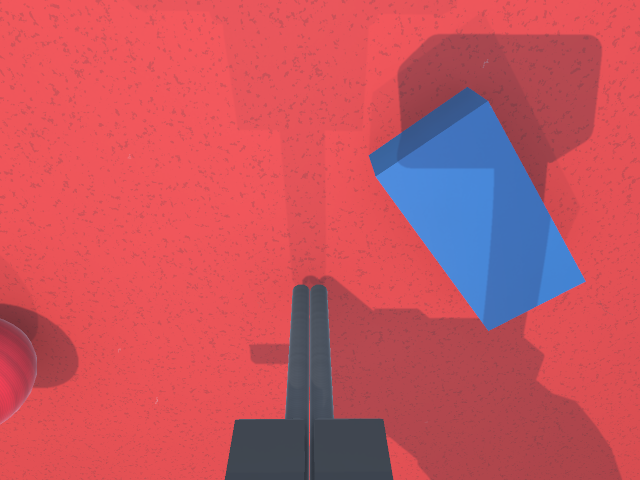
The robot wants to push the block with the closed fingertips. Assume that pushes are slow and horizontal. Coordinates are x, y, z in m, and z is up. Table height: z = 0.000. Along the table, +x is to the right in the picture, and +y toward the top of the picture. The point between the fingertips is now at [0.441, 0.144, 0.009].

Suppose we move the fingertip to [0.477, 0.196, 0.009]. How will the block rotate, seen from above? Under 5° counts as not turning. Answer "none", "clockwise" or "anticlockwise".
clockwise

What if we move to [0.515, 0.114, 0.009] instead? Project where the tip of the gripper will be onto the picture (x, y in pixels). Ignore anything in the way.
[495, 358]
